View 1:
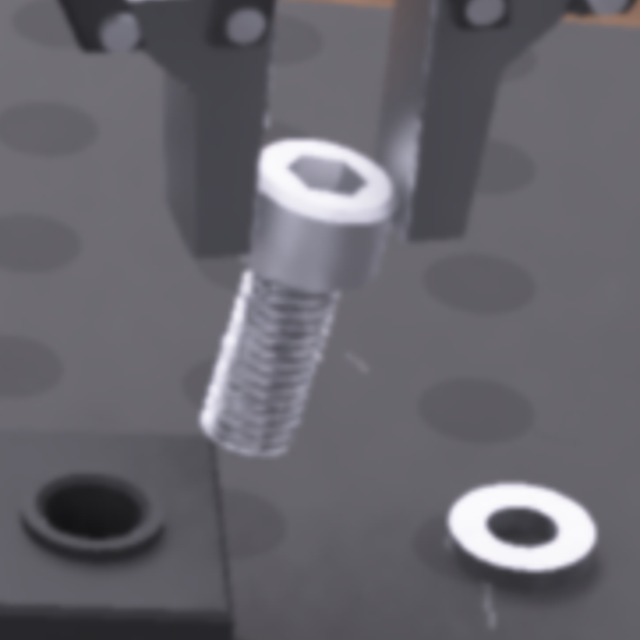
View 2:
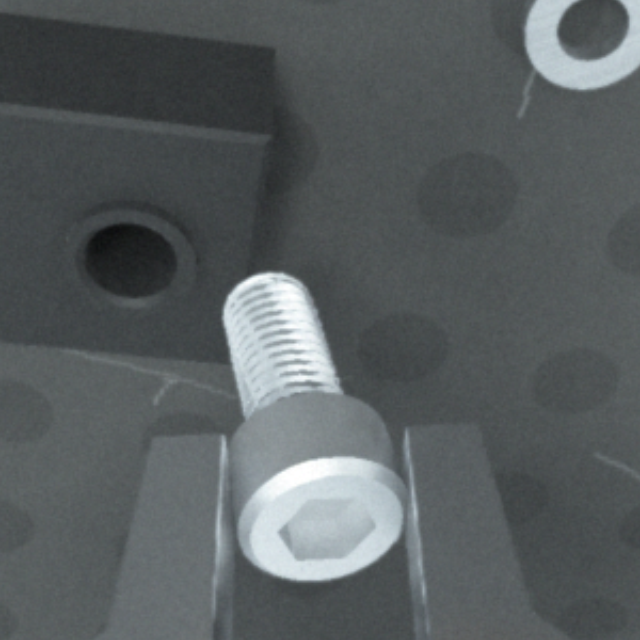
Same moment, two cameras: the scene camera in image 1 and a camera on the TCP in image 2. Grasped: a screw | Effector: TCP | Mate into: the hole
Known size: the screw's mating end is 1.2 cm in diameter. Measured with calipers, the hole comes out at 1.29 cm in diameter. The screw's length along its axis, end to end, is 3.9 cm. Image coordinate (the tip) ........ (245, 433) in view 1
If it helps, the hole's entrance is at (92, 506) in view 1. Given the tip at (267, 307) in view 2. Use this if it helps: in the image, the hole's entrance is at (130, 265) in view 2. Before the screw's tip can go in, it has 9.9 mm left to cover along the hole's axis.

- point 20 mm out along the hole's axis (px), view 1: (103, 378)
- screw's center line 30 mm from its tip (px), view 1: (307, 234)
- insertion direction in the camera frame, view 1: [0.03, 0.81, 0.59]
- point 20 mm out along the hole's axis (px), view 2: (112, 362)
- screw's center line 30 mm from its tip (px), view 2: (311, 470)
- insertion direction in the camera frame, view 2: [-0.01, -0.65, 0.76]
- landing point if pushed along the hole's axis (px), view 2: (268, 262)
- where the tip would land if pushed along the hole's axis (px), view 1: (238, 496)

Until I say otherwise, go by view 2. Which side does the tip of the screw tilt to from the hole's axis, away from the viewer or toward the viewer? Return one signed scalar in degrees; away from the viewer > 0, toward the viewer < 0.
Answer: 2

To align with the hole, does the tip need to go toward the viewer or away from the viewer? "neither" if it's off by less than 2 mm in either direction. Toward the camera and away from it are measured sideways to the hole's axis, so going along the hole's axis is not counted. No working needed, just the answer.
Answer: away

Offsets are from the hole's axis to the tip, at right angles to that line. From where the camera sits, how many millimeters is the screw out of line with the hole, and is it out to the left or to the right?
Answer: 19 mm, to the right

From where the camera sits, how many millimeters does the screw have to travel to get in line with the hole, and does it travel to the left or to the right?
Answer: 19 mm, to the left

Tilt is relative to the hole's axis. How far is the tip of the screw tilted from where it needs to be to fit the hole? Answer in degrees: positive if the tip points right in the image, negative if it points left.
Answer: -10°
